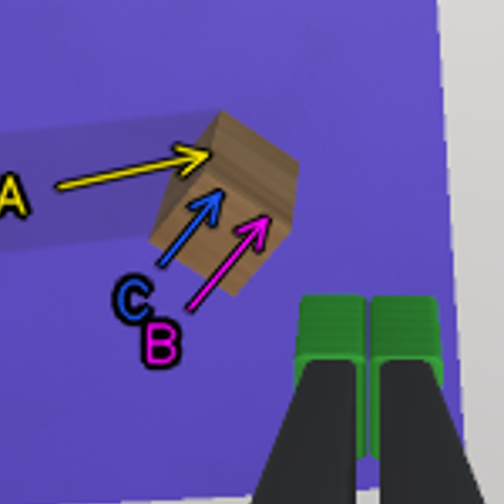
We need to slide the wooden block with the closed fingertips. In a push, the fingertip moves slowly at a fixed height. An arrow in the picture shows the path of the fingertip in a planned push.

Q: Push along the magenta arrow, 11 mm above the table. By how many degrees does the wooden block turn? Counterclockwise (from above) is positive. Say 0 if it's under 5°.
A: 47
